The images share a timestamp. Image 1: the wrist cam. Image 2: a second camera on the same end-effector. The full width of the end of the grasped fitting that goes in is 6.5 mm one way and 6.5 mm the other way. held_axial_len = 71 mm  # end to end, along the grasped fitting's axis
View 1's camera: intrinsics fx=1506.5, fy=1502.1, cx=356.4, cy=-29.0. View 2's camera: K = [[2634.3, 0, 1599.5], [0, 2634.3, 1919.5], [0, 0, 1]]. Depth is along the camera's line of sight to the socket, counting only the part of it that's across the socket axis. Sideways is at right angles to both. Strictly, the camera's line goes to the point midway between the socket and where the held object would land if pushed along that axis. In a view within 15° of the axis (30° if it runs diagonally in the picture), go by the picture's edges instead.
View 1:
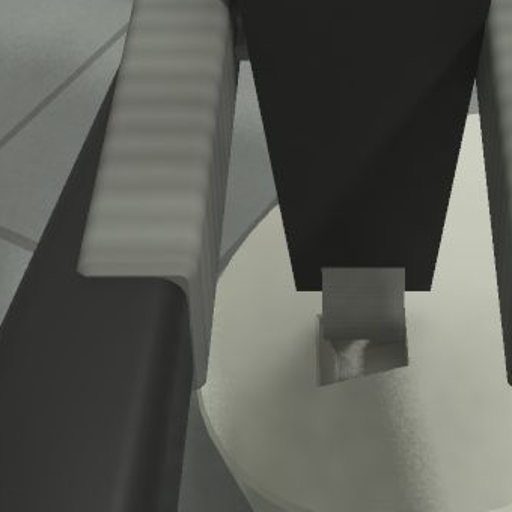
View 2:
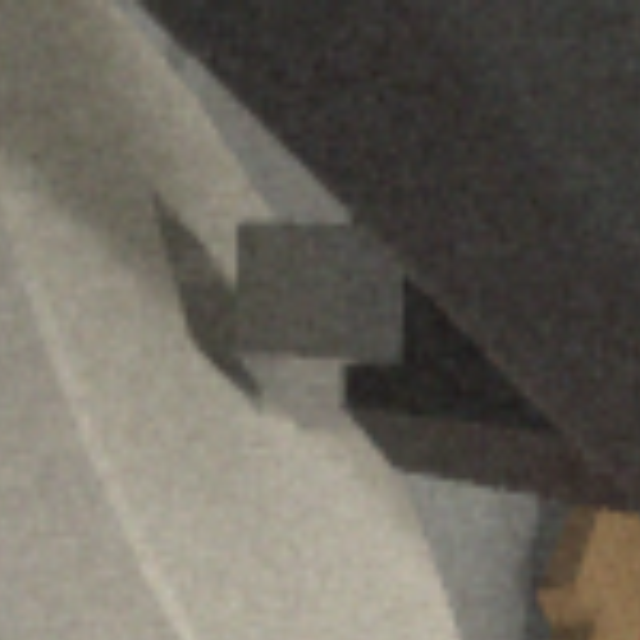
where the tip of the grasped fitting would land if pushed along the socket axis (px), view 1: [370, 327]
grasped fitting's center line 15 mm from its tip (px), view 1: [363, 176]
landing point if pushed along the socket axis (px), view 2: [227, 337]
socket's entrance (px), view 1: [360, 339]
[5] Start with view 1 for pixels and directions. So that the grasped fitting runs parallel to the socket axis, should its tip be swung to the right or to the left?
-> right
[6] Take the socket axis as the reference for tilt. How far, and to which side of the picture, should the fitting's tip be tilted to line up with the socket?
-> 17.1° to the right
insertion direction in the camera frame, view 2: [-0.97, 0.26, 0.01]
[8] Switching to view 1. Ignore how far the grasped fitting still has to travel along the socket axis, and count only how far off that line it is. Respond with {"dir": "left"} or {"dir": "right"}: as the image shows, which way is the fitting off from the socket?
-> {"dir": "right"}
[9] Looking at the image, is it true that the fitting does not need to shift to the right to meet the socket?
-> Yes
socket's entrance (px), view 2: [211, 307]
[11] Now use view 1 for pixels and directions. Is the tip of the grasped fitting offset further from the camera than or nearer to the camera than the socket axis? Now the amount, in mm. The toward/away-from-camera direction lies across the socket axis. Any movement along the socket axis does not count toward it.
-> 0.8 mm further
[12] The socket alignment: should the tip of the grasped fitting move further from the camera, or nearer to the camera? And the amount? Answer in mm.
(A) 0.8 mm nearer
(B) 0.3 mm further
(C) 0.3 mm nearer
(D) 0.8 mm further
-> A
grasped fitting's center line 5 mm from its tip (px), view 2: [366, 331]
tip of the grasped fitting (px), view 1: [363, 311]
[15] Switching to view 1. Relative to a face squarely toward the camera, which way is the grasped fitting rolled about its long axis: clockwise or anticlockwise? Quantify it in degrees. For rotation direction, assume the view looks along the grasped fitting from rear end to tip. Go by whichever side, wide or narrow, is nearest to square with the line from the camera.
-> 0.3° anticlockwise
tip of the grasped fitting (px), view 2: [267, 326]
